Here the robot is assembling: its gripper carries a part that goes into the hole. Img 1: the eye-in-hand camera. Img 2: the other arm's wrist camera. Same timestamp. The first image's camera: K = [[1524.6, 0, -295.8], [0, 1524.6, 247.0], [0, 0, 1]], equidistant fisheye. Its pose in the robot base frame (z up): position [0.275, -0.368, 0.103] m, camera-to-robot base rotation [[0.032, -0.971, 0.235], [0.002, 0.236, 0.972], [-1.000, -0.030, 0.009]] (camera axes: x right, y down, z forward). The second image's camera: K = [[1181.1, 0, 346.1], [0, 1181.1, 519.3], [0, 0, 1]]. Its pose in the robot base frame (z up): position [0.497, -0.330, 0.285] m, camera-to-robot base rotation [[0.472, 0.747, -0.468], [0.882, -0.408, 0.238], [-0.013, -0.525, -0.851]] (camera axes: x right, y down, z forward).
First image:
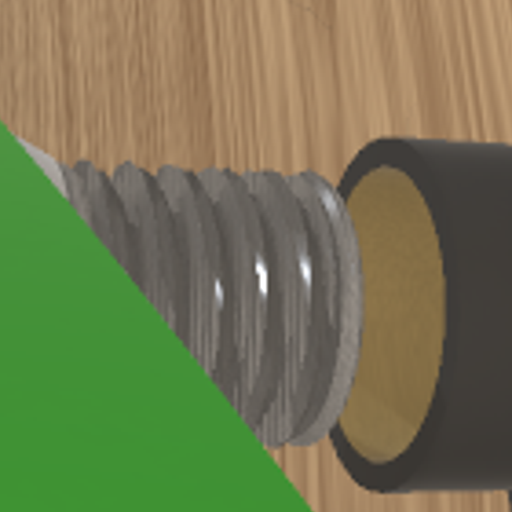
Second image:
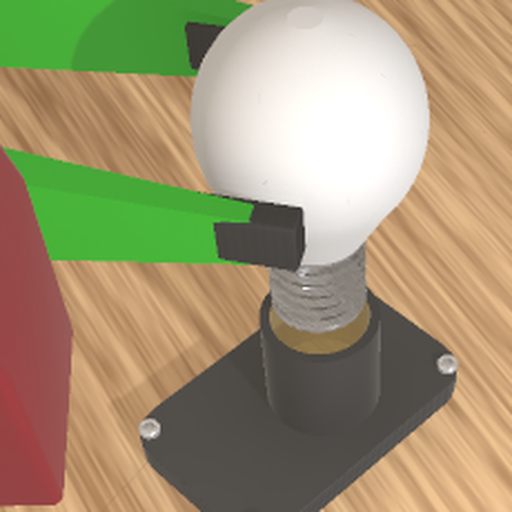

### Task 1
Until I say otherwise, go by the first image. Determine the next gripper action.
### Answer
It's lined up and straight, so slide it straight in.
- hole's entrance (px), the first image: [379, 314]
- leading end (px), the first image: [312, 310]
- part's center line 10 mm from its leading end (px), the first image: [211, 307]
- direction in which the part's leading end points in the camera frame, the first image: [1.00, 0.03, -0.01]
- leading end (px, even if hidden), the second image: [318, 298]
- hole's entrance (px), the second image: [319, 315]
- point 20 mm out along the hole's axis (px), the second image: [317, 262]
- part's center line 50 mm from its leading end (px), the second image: [311, 150]
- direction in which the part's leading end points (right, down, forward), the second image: [0.01, 0.52, 0.85]
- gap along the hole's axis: 7.0 mm
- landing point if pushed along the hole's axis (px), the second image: [319, 315]
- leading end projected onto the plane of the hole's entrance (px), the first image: [380, 311]

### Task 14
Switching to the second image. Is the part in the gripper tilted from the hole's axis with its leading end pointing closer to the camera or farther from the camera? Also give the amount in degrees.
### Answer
0°
